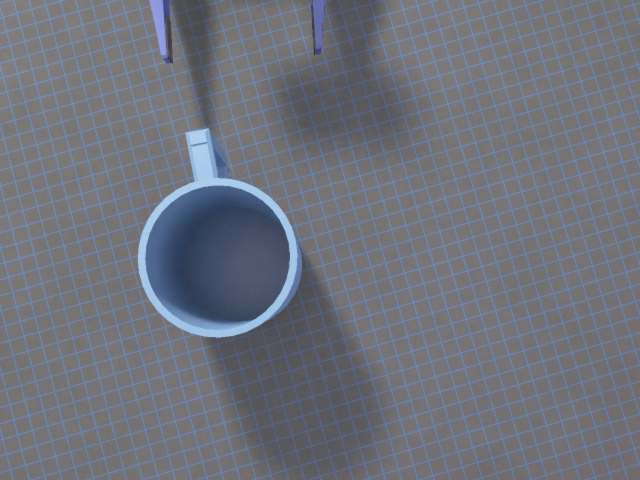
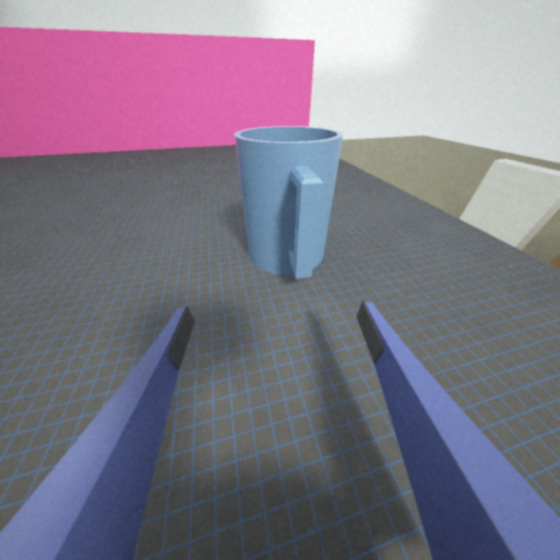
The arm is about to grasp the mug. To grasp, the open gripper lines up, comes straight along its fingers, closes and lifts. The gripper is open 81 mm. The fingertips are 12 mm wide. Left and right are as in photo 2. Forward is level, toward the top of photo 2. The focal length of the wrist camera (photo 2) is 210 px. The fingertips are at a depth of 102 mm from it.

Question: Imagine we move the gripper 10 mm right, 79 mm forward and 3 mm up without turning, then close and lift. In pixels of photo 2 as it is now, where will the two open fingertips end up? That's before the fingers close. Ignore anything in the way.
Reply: (237, 227) and (344, 225)

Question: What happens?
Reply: It's held firmly, and lifts cleanly.
